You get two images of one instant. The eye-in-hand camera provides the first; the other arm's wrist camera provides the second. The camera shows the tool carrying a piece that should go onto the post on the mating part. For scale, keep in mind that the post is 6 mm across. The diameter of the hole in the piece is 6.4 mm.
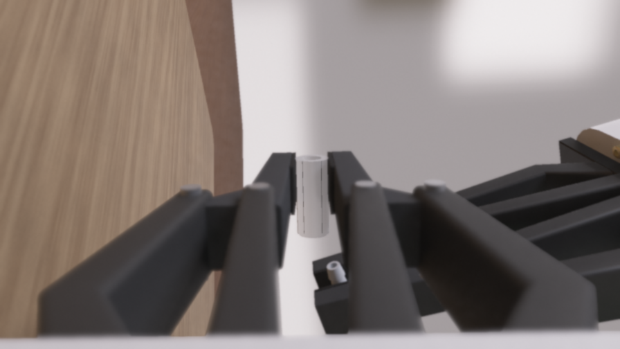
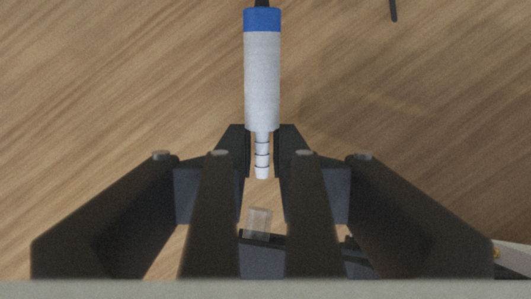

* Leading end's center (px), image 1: (313, 232)
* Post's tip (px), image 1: (333, 265)
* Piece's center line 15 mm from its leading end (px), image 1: (312, 190)
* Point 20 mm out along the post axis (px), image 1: (316, 218)
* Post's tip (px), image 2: (262, 177)
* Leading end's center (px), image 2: (260, 208)
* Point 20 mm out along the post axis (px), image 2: (262, 223)
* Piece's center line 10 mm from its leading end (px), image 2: (256, 232)
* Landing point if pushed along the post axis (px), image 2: (260, 174)
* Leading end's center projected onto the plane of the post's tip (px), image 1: (325, 266)
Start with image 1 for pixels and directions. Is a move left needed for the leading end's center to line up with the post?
No
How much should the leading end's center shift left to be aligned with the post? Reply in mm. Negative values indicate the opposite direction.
-2.8
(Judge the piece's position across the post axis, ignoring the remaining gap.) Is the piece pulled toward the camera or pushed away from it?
pushed
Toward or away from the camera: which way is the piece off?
Away from the camera
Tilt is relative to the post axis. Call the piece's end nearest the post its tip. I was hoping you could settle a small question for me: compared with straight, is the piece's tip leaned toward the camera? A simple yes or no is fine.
Yes
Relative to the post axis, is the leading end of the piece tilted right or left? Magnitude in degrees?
Left, 17.4°
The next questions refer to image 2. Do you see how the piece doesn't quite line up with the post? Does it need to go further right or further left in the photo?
It needs to go further right.
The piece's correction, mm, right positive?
0.7 mm
